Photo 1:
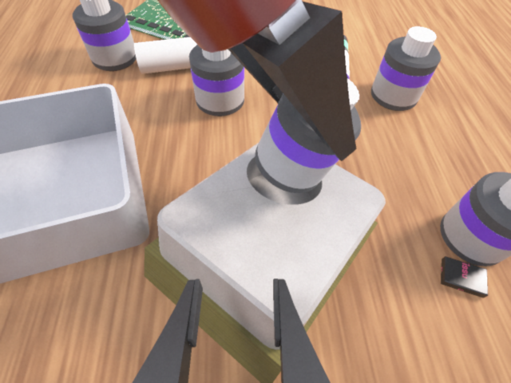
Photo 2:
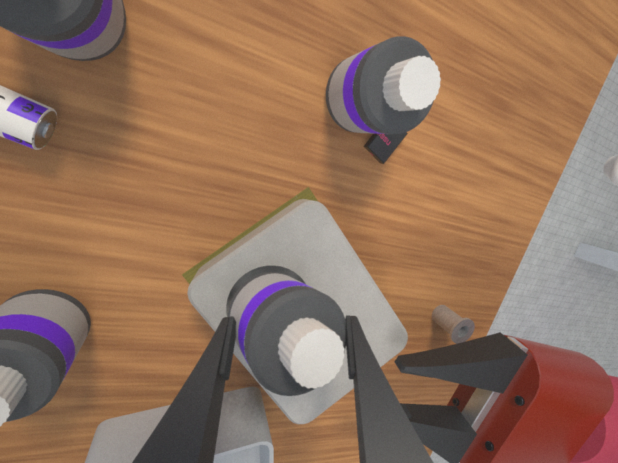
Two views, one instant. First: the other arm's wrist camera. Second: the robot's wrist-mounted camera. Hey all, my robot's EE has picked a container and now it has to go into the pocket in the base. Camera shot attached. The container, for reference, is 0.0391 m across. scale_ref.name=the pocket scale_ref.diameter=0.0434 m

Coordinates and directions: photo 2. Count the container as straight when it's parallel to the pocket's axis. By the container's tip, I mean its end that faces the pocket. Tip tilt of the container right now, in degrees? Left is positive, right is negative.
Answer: +14°
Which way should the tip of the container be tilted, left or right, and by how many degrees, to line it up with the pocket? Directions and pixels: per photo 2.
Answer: Right, 14 degrees
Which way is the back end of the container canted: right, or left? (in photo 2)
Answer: It's canted right.
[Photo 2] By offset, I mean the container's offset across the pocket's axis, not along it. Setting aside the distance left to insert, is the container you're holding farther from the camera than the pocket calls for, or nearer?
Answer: Nearer
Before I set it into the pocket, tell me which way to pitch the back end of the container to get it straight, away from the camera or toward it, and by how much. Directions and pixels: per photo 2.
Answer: Away from the camera by 3°
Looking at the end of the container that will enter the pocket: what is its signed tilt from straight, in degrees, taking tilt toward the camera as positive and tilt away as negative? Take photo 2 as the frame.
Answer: -3°
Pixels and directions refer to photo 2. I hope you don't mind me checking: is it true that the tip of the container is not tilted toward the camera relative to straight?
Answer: Yes
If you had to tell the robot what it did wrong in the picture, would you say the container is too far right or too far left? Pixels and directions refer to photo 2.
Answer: I'd say it's too far left.
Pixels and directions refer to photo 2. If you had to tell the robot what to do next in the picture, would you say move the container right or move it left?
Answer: I'd say move it right.
